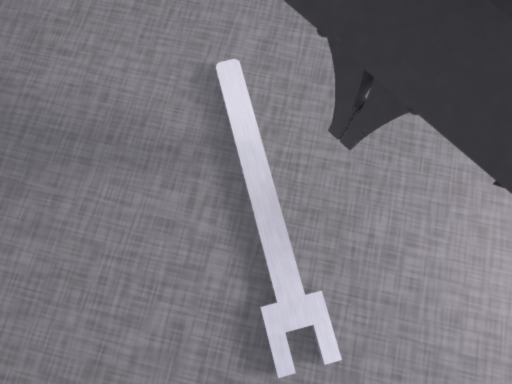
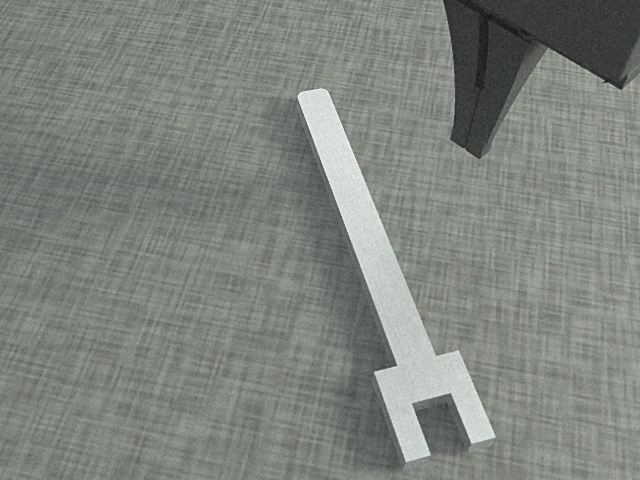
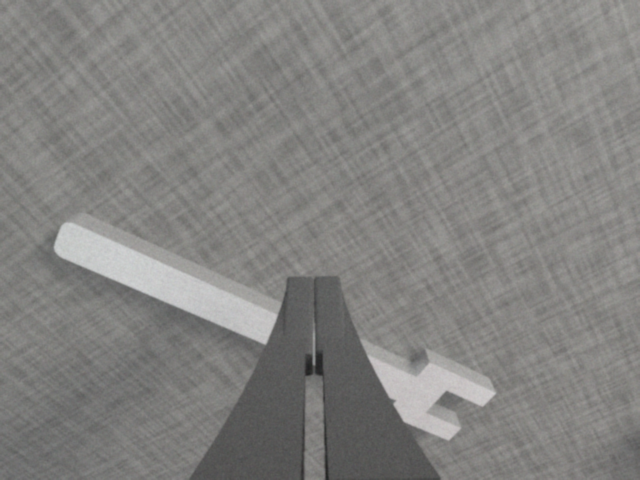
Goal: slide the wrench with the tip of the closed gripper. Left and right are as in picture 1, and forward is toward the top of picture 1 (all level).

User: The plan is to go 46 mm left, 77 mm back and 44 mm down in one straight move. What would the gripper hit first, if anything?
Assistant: The wrench
